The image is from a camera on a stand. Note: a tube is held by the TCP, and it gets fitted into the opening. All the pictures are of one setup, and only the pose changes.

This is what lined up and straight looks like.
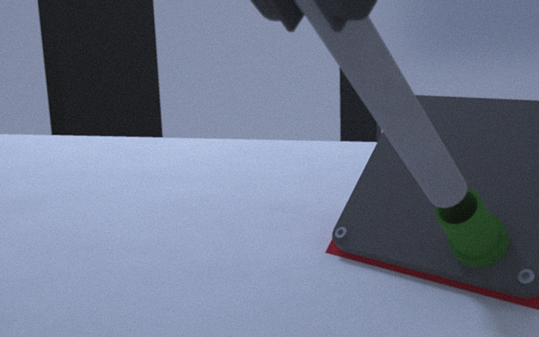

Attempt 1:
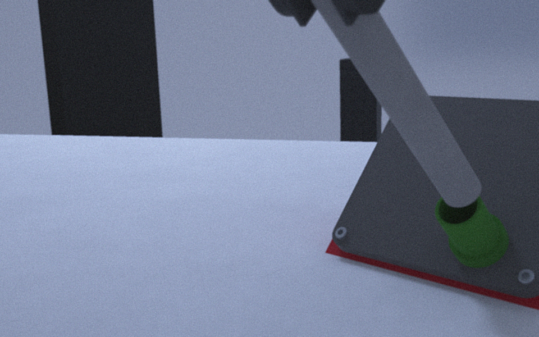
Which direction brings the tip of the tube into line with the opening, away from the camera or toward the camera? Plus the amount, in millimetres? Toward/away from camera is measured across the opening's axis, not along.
1.3 mm toward
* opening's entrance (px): (457, 207)
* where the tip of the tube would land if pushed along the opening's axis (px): (466, 198)
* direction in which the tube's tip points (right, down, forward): [0.54, 0.60, 0.58]

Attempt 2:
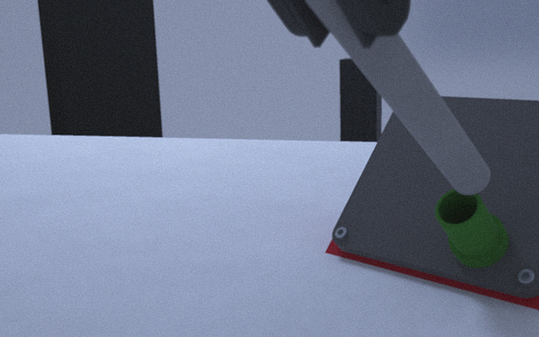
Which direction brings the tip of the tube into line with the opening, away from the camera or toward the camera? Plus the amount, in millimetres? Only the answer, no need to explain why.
3.4 mm toward
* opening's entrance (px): (457, 207)
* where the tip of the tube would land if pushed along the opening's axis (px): (476, 187)
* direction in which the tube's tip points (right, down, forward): [0.55, 0.46, 0.70]

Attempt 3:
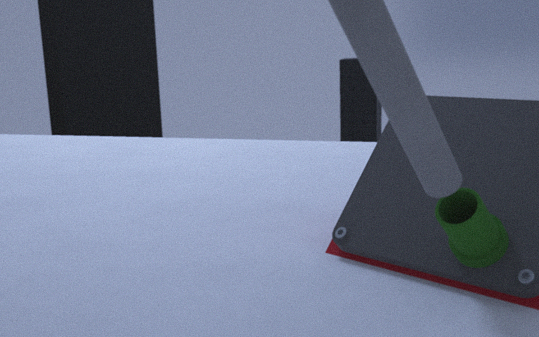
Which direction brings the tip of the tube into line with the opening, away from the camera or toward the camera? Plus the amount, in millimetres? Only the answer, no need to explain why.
4.3 mm toward
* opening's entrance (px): (457, 207)
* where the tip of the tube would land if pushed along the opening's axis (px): (452, 198)
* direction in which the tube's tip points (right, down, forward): [0.47, 0.67, 0.58]

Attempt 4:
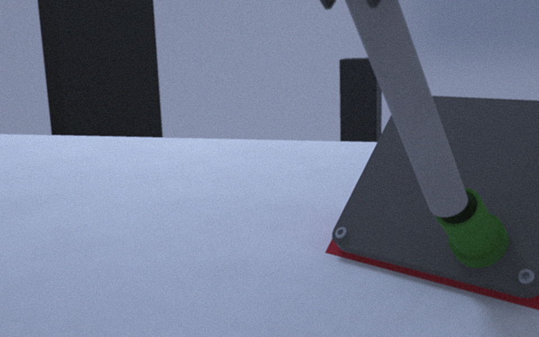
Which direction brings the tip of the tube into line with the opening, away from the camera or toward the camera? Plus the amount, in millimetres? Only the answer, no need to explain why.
1.1 mm toward
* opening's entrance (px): (457, 207)
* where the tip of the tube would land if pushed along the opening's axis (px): (451, 207)
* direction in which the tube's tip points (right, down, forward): [0.42, 0.72, 0.56]

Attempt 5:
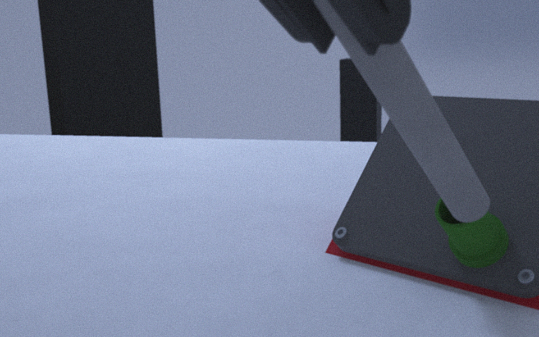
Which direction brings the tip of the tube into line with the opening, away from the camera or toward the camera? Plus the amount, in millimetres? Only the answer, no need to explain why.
3.7 mm away
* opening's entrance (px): (457, 207)
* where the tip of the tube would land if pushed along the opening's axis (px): (472, 209)
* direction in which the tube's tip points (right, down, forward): [0.52, 0.56, 0.64]
